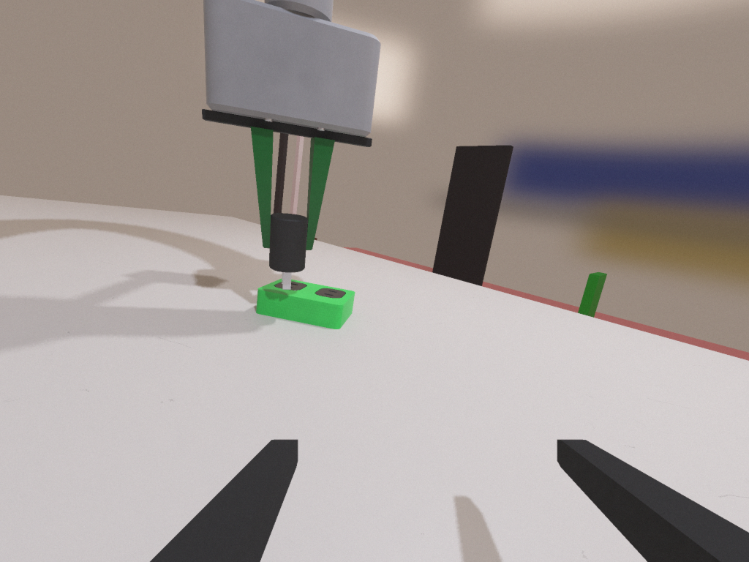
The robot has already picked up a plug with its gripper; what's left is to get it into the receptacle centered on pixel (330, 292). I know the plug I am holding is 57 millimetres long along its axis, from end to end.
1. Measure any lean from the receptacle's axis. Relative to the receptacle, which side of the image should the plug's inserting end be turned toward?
Left
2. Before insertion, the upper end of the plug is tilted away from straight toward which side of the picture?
Left
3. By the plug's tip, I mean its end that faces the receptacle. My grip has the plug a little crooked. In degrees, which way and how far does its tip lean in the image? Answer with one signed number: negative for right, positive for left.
-2°
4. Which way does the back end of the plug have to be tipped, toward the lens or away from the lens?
Away from the lens
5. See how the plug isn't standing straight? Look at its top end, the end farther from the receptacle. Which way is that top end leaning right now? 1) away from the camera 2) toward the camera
2
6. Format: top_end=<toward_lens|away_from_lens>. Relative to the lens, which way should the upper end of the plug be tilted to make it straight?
top_end=away_from_lens
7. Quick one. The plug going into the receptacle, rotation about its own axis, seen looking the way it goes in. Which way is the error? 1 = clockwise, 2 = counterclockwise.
2
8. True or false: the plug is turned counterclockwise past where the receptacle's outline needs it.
True
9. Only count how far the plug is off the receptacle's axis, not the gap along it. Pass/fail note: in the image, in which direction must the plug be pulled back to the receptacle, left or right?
Right
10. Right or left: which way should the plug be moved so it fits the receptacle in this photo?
right
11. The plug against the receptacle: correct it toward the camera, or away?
away
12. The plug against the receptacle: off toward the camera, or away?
toward the camera
